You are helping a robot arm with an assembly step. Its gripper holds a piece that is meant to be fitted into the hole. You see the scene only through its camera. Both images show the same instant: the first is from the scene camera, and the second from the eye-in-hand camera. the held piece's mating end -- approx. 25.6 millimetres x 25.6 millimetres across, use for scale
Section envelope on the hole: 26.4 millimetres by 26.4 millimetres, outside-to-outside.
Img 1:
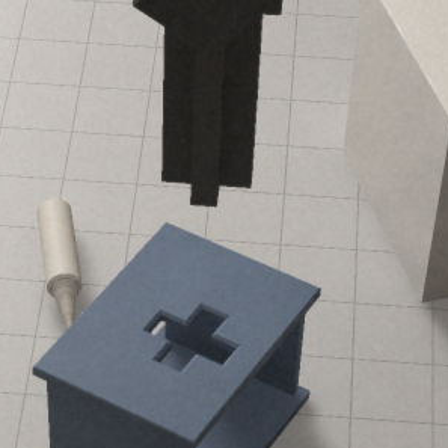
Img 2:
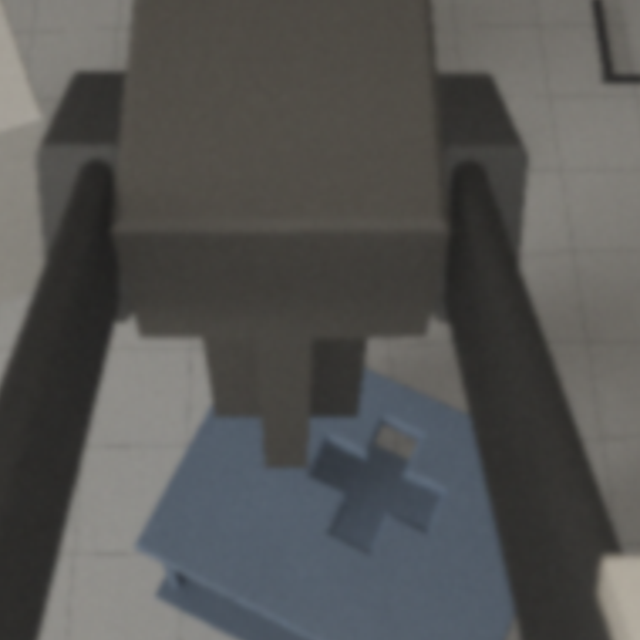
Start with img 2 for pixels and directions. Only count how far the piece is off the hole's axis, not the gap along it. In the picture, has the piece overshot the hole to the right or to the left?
It has overshot to the left.
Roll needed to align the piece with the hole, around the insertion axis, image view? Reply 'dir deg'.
cw 26
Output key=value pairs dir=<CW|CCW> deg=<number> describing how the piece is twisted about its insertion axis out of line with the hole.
dir=CCW deg=26
